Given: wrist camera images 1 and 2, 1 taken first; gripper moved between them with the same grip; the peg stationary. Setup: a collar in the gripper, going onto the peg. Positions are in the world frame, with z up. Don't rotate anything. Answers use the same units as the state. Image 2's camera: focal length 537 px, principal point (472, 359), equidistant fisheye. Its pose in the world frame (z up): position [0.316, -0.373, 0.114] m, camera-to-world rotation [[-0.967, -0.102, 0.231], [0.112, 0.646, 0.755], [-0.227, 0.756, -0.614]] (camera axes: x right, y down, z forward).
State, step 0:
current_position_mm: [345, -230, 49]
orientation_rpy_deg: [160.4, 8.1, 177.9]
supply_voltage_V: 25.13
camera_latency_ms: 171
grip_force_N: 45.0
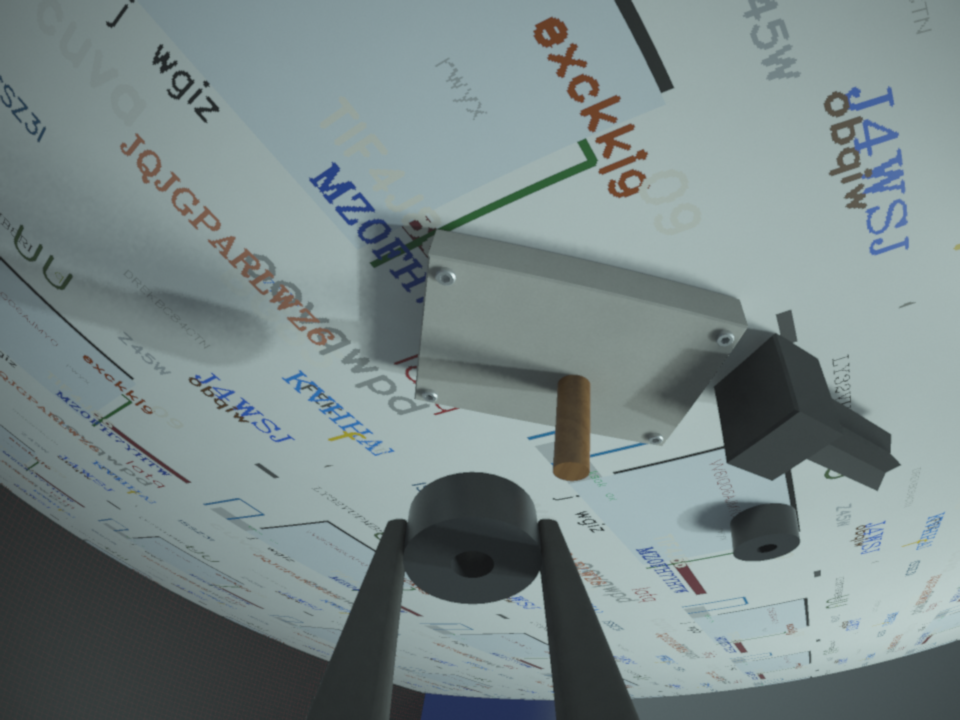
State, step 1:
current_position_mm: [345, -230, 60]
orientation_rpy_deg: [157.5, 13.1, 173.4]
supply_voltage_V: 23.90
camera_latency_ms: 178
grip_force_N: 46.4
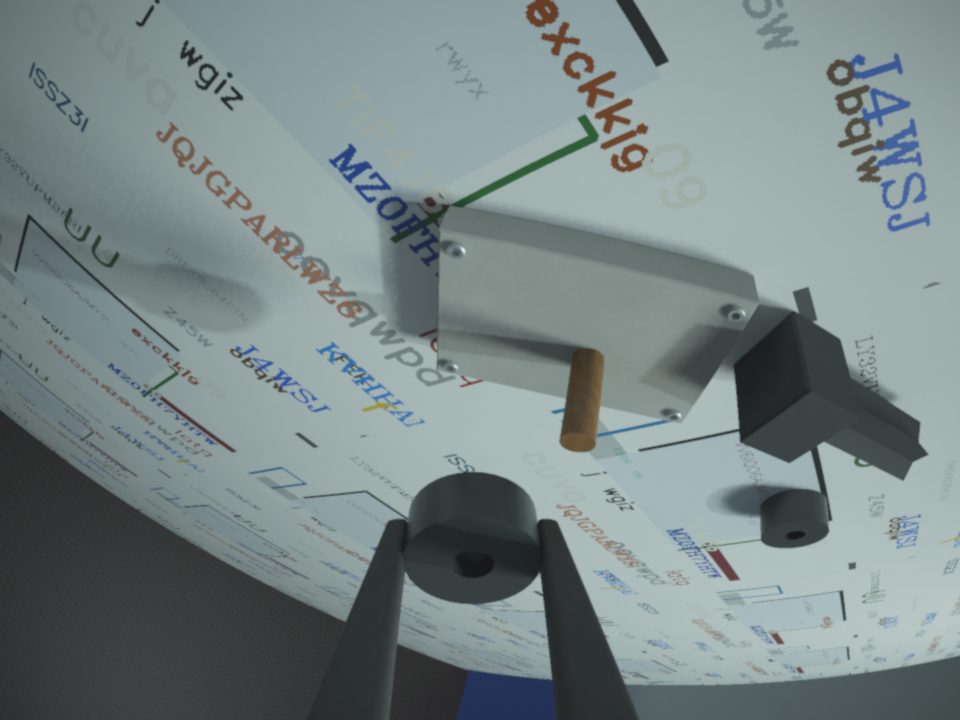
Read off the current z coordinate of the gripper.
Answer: 60
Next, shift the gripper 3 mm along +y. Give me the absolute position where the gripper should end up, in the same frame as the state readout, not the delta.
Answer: [345, -227, 60]
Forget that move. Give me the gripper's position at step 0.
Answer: [345, -230, 49]
